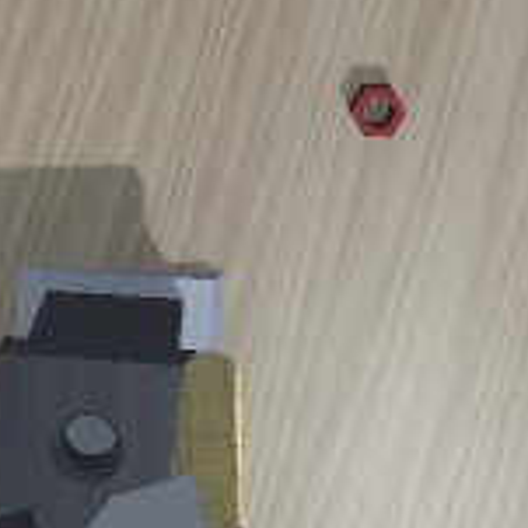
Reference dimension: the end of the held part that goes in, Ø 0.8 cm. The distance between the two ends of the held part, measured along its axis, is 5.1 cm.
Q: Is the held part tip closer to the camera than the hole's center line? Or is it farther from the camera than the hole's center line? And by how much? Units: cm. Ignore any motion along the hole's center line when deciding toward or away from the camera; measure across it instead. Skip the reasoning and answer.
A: closer, 3.5 cm
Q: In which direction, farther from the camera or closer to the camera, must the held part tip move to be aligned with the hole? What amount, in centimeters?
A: farther, 3.5 cm
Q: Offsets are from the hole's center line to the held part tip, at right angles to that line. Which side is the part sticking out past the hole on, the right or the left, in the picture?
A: right
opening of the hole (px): (87, 448)
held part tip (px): (211, 377)
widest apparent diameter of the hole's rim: 55 px
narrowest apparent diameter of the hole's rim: 53 px
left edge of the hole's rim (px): (60, 443)
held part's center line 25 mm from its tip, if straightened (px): (206, 495)
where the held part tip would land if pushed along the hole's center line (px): (216, 264)
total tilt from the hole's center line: 0 degrees
